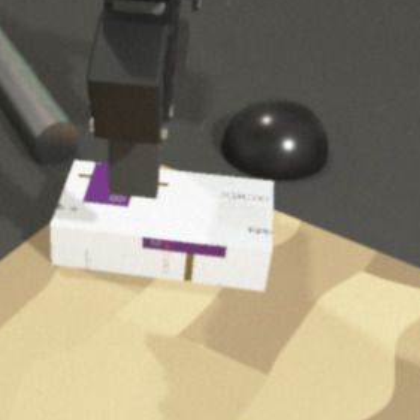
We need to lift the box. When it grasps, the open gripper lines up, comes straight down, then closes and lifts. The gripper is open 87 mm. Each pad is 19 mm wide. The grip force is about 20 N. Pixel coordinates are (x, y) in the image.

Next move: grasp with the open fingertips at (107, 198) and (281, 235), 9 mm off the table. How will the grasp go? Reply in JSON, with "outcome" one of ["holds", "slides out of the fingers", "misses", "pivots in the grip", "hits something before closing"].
{"outcome": "hits something before closing"}
